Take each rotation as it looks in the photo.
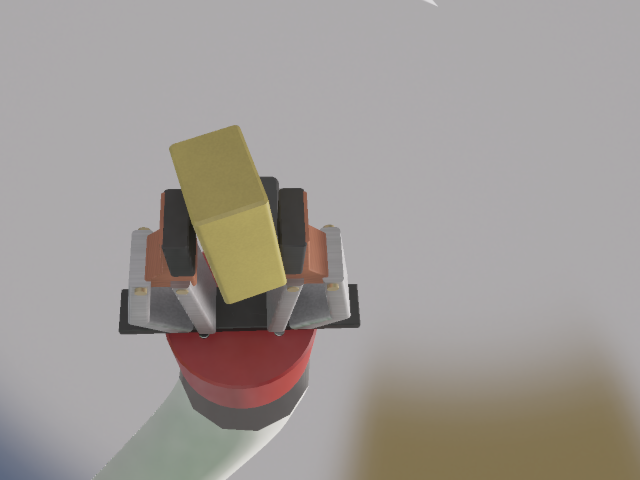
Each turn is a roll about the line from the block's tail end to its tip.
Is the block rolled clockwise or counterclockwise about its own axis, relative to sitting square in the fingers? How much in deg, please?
16° counterclockwise
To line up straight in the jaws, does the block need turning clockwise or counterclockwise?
clockwise
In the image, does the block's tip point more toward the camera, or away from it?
toward
